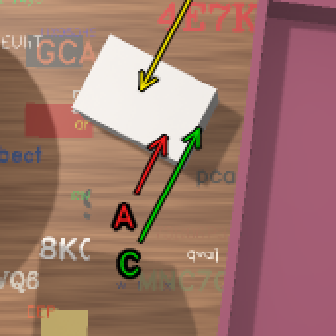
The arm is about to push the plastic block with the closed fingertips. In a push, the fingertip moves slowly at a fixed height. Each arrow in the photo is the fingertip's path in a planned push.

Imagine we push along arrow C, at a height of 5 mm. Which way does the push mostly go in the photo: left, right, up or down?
up

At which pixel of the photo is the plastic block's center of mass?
[148, 104]

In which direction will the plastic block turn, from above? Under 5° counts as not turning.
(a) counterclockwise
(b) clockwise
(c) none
a
